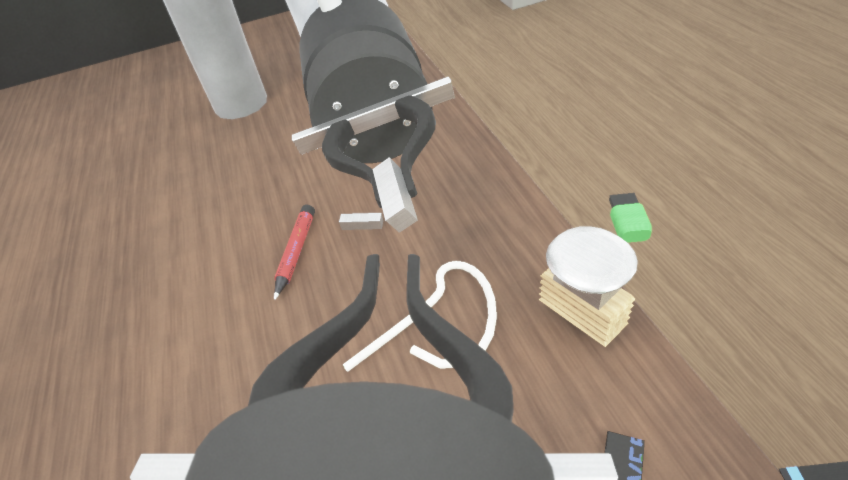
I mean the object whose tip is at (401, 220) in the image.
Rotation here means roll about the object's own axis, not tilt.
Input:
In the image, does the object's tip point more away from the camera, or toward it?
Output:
toward

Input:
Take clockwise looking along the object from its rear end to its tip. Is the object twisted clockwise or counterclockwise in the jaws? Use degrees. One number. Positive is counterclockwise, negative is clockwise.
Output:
-19

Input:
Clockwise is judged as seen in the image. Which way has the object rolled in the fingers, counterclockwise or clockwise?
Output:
counterclockwise

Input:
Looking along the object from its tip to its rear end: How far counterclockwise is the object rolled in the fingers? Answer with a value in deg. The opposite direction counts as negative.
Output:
19

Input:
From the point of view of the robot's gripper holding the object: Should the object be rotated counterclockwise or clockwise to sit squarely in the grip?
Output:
counterclockwise
